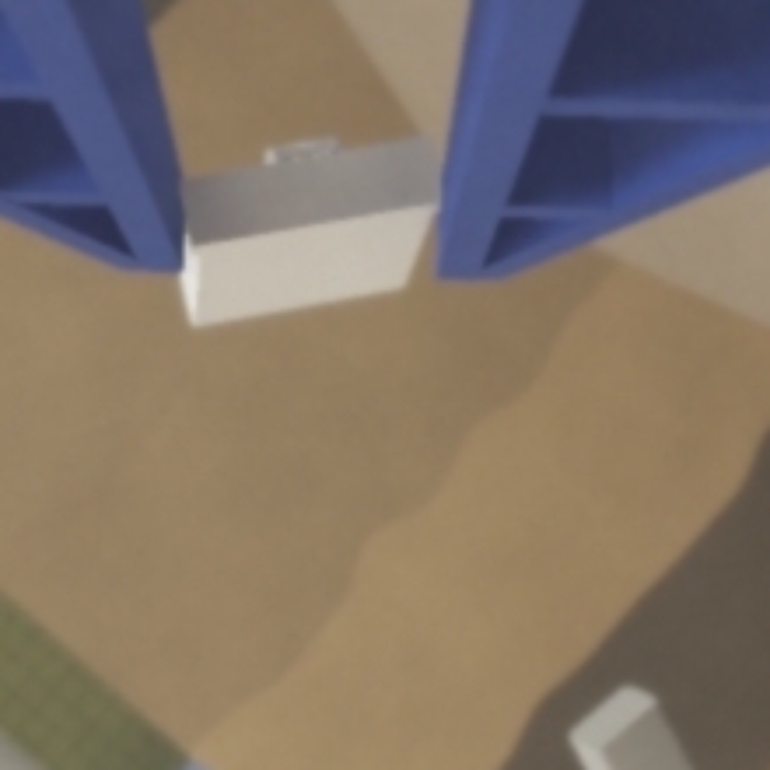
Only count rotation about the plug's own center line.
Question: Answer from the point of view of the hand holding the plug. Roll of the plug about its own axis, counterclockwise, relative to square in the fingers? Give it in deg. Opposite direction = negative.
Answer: 14
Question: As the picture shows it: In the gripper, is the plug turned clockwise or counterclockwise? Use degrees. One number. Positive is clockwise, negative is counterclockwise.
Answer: -14
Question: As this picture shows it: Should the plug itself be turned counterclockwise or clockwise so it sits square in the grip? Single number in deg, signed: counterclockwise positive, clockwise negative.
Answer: -14
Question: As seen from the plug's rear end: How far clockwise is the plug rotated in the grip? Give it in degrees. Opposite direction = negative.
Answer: -14
